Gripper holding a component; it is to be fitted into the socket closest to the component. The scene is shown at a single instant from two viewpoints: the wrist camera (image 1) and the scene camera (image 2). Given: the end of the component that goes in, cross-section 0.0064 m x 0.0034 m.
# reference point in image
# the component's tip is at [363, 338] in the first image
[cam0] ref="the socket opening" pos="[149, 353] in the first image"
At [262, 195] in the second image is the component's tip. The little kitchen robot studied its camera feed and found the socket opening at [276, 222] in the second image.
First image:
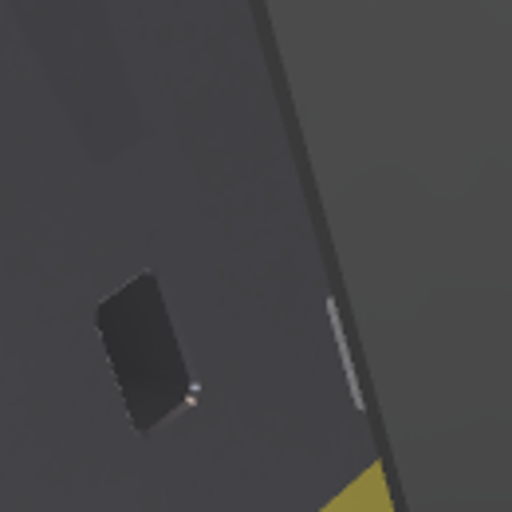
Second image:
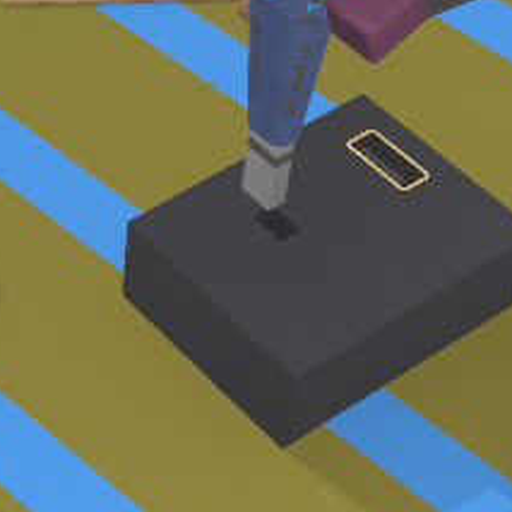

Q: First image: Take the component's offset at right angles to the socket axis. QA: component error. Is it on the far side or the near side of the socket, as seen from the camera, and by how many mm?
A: Far side, 3.2 mm

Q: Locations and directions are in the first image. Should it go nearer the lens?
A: Yes
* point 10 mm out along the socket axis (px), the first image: [323, 397]
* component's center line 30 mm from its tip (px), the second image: [286, 41]
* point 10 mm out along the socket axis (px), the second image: [284, 176]
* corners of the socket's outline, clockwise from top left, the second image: [251, 215], [271, 204], [301, 230], [281, 241]
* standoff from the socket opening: 9.0 mm
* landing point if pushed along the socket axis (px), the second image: [256, 236]
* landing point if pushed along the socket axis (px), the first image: [209, 301]
